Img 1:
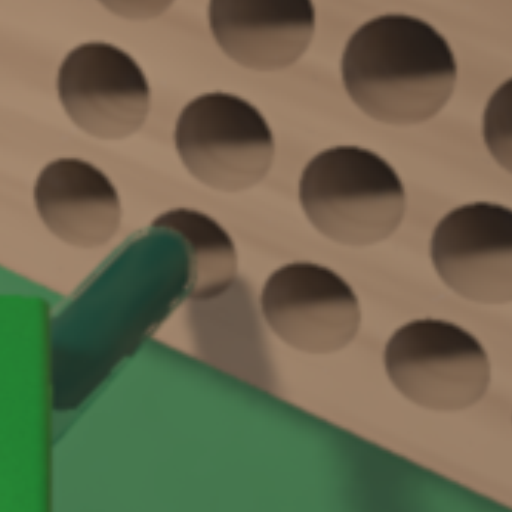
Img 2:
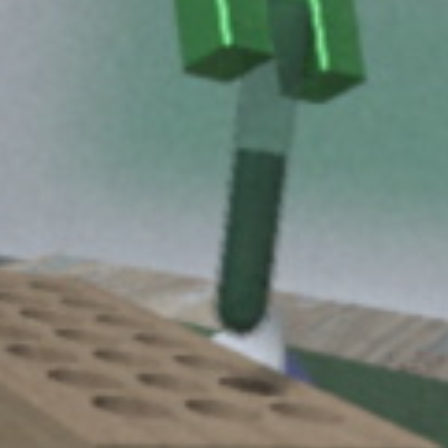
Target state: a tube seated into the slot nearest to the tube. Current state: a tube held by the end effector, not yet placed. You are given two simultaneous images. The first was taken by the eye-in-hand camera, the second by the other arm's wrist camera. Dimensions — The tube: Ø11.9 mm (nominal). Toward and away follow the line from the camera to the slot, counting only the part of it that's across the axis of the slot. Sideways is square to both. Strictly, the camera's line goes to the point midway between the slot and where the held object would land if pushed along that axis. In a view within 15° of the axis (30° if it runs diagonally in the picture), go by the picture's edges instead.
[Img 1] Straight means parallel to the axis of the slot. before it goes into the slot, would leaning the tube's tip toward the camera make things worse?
no
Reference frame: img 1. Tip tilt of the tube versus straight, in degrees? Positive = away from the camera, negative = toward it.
+3.2°
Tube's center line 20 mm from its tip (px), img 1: [112, 313]
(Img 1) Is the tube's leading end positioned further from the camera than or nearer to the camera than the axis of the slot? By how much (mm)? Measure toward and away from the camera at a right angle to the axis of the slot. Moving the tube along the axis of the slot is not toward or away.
Nearer, 5.6 mm
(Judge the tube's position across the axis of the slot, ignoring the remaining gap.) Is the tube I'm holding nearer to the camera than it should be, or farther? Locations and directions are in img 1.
It's nearer than it should be.
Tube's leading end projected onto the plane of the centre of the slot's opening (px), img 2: [229, 385]
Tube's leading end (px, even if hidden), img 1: [171, 252]
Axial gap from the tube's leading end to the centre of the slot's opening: 10.2 mm
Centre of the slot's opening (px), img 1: [190, 254]
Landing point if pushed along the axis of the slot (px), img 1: [200, 221]
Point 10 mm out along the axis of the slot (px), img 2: [262, 339]
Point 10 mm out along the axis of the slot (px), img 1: [162, 285]
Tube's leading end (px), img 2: [238, 337]
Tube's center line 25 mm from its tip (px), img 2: [253, 215]
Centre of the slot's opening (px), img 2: [253, 386]
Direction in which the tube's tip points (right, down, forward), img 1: [0.50, -0.48, 0.72]
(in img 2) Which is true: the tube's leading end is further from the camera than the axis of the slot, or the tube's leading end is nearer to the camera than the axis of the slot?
Nearer
